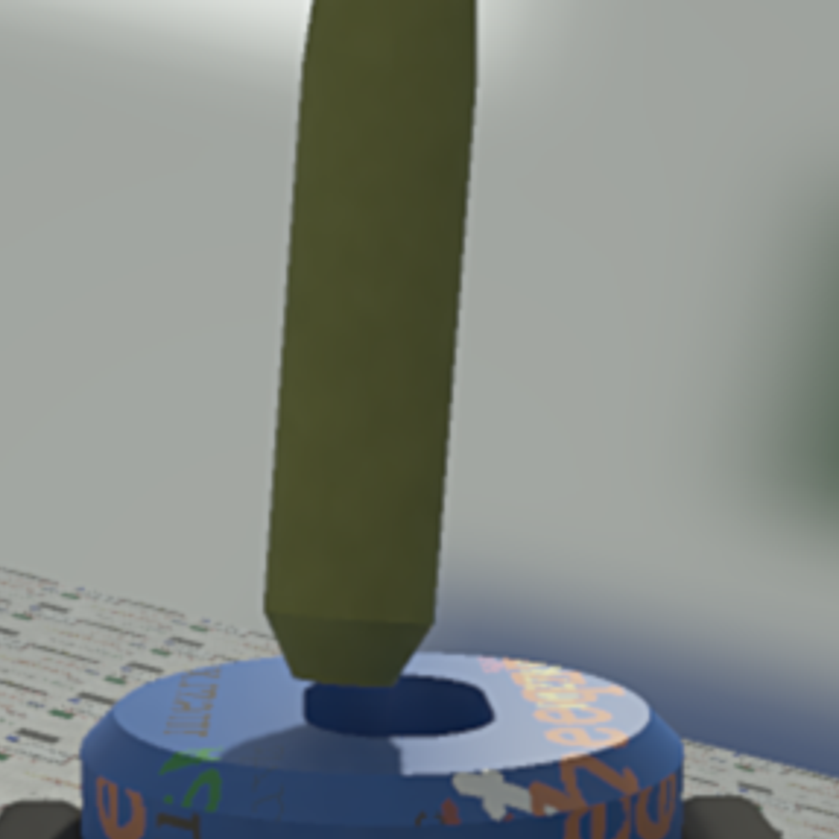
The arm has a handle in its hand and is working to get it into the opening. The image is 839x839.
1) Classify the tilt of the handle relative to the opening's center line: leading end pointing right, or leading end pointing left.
Left
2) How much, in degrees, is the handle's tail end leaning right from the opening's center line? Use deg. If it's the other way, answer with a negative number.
4
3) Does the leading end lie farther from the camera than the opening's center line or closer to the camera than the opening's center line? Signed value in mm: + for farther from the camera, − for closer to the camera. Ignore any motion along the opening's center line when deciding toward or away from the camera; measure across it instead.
-6.2
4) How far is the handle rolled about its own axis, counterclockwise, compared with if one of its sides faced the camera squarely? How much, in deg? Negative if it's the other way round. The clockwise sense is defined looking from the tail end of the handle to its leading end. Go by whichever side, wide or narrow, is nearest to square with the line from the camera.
1
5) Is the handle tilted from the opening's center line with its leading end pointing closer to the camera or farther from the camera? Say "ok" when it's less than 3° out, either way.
Closer
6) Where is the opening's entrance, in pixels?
(396, 703)
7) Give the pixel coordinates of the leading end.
(342, 679)
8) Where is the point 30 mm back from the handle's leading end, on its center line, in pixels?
(379, 188)
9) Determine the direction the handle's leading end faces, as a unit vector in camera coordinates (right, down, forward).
[-0.07, 0.99, 0.08]
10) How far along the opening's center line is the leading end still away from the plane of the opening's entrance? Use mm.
2.9 mm
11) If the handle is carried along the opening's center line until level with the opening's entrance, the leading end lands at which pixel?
(342, 726)
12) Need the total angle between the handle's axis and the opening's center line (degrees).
10°
